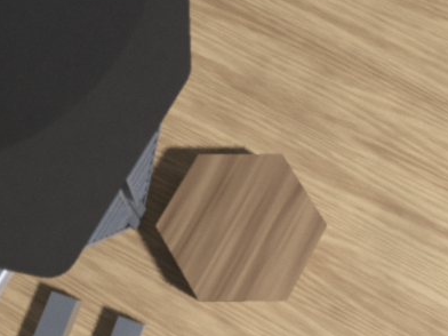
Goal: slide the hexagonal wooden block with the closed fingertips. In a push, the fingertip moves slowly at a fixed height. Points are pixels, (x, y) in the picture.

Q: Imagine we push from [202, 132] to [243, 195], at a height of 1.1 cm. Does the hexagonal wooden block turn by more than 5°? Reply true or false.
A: true

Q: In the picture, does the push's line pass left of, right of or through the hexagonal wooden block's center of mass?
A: Right of it

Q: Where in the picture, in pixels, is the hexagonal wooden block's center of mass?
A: [239, 229]
